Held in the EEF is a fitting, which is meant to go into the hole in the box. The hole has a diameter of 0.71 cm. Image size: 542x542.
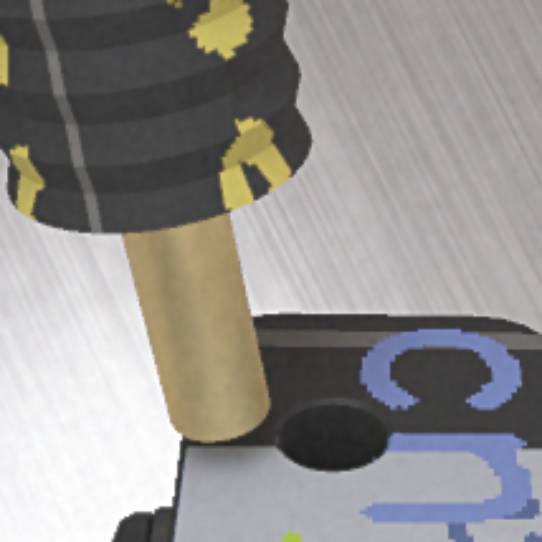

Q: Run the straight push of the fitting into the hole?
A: No. Tilt the fitting's back end 8° right and 4° closer to the camera, pivoting on its tip. Shift the fitting 6.9 mm right and 1.2 mm farther from the camera. Then push it straight in.
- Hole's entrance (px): [333, 433]
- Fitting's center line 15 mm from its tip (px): [168, 192]
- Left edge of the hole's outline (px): [277, 435]
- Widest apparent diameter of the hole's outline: 111 px
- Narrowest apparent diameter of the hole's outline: 68 px
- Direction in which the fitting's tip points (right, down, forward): [0.09, 0.77, 0.64]
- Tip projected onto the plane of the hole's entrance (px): [223, 449]
